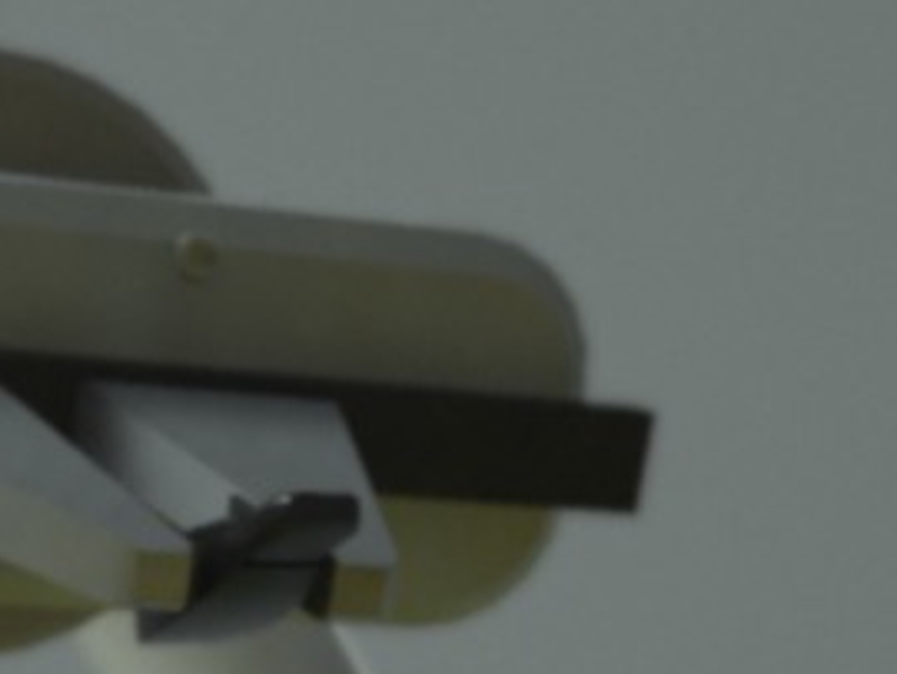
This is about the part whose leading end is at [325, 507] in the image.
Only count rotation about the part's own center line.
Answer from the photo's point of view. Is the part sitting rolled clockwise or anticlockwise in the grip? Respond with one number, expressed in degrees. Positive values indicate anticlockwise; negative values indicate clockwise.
4.0
